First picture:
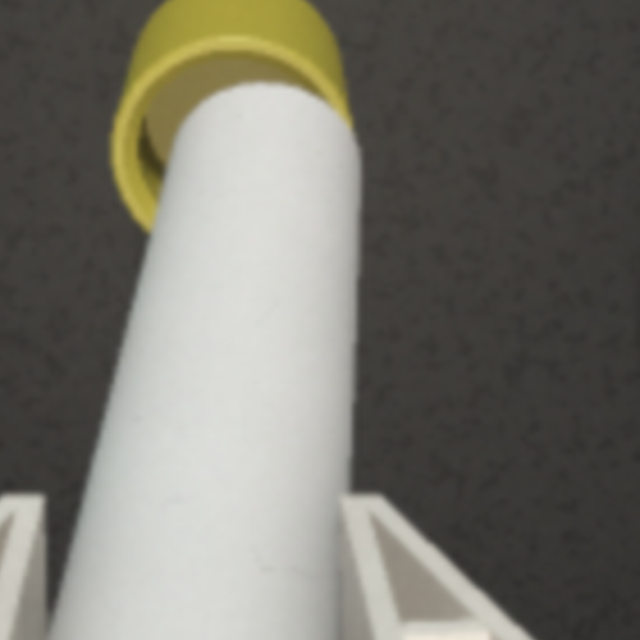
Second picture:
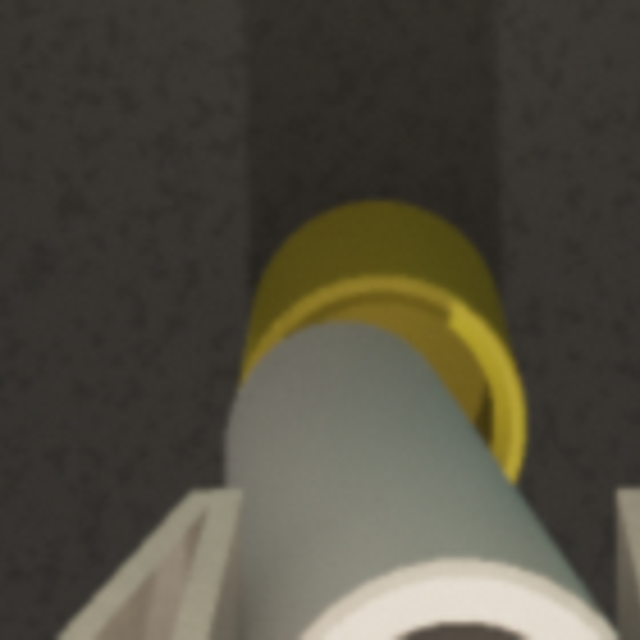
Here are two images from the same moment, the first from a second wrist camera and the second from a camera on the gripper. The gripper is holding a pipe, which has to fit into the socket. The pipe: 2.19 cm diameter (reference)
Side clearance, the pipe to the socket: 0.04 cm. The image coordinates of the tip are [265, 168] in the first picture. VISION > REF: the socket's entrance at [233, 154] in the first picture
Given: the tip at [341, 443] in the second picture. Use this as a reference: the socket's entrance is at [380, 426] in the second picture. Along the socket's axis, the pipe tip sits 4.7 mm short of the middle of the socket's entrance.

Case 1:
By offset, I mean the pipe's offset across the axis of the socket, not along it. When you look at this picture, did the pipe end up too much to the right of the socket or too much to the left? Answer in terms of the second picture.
left
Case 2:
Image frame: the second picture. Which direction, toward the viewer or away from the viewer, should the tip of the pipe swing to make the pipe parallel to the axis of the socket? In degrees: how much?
9° toward
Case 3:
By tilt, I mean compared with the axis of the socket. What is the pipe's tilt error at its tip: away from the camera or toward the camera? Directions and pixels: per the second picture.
The tip is off by 9° away from the camera.
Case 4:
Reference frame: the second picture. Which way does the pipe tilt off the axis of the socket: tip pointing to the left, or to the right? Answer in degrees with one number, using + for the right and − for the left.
-4
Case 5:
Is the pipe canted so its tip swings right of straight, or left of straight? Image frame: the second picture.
Left
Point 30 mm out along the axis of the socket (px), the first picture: [228, 249]
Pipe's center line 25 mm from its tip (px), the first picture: [249, 283]
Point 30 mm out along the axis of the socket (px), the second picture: [385, 551]
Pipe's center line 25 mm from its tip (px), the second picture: [359, 499]
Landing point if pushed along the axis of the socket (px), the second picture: [341, 426]
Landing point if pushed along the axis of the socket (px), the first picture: [265, 155]
